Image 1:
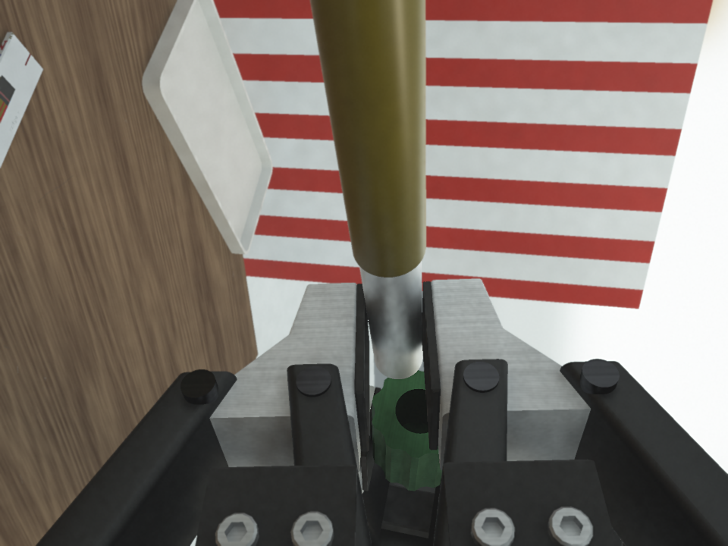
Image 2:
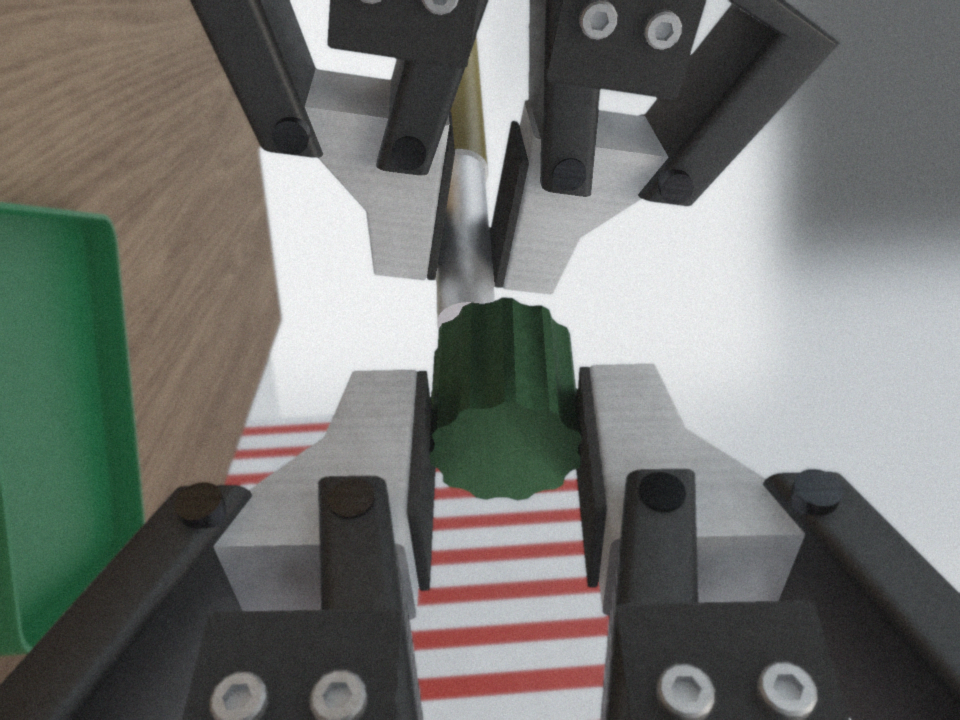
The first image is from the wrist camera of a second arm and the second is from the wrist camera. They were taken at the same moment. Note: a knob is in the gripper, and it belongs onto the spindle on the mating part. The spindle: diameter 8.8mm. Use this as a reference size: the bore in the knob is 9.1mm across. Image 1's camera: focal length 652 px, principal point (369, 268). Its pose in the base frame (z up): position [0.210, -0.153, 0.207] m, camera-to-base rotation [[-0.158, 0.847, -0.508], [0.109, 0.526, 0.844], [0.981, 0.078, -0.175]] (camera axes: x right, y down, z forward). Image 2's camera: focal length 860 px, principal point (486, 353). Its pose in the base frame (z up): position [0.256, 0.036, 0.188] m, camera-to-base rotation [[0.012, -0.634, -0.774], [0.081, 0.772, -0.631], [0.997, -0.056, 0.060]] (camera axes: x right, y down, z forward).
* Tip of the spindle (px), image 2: (466, 323)
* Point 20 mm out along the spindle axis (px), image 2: (472, 437)
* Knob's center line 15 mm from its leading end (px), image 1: (416, 442)
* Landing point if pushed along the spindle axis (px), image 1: (418, 389)

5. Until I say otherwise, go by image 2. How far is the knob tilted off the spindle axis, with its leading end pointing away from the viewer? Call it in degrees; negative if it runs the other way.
5

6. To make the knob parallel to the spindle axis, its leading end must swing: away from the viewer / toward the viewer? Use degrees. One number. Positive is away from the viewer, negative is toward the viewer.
-5
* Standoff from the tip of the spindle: 10 mm
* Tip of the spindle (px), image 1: (398, 356)

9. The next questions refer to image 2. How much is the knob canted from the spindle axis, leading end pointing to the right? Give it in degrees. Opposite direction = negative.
2

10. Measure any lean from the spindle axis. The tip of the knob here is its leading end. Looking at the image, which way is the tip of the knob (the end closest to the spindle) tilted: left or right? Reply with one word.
right
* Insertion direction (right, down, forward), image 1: [-0.07, -0.54, -0.84]
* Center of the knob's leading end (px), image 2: (503, 349)
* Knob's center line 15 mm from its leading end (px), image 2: (505, 437)
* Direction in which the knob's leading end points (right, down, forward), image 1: [-0.01, -0.61, -0.79]
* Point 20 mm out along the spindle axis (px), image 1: (401, 398)

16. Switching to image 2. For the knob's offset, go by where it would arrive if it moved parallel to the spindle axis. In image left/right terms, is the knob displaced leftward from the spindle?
No

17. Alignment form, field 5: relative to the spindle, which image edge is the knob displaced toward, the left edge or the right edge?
Right edge
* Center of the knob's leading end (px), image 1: (419, 410)
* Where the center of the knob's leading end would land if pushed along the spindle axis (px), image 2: (498, 294)

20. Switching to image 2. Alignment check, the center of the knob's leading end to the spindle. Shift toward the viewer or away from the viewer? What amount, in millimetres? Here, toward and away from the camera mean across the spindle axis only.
Away, 6 mm

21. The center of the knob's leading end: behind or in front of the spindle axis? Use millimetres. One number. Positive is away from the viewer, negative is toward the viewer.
-6

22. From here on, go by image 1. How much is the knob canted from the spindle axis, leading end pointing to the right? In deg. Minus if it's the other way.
4

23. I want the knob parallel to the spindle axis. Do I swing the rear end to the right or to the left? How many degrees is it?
Right, 4 degrees
